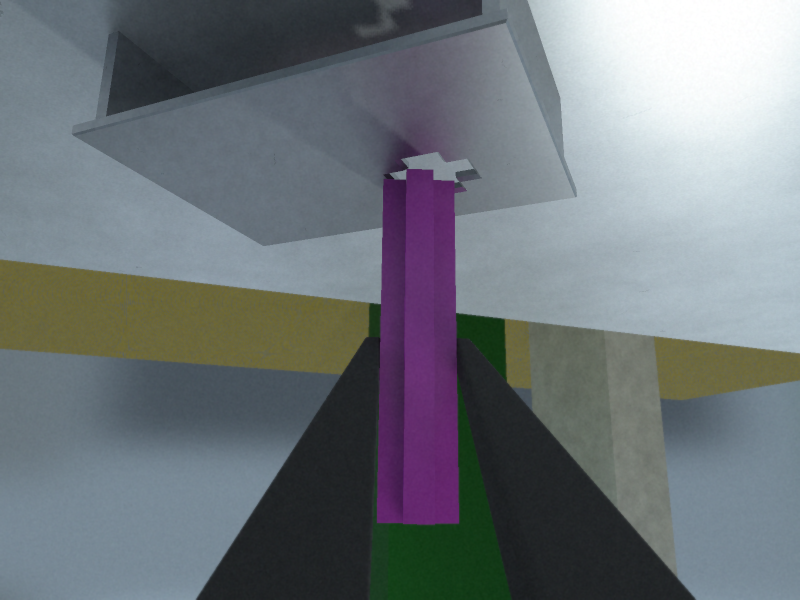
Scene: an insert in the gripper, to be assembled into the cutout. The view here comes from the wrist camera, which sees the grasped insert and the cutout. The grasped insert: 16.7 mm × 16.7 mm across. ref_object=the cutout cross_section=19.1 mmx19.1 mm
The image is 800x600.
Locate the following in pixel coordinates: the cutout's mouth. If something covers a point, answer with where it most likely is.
[432, 176]

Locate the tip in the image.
[418, 185]

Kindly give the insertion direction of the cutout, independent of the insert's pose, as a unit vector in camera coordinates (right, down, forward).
[0.01, -0.96, 0.28]

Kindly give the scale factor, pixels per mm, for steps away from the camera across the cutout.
2.0

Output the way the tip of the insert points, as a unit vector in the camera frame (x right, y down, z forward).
[0.01, -0.96, 0.28]

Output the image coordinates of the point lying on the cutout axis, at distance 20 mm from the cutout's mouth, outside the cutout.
[432, 257]

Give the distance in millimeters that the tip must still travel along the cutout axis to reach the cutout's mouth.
0.2 mm

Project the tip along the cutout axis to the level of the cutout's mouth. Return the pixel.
[418, 185]

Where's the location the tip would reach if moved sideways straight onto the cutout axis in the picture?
[432, 177]

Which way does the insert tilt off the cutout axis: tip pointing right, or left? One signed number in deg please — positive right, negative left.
0

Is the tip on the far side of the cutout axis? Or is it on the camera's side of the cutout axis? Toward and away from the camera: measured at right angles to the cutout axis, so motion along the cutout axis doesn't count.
Far side

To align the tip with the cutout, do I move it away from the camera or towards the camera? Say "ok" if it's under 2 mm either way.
Towards

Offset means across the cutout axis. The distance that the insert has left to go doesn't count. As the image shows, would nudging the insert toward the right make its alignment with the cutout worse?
No

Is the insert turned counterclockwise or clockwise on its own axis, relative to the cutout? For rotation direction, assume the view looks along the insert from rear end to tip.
Clockwise

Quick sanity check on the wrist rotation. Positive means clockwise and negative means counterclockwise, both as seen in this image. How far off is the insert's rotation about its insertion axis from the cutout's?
24°
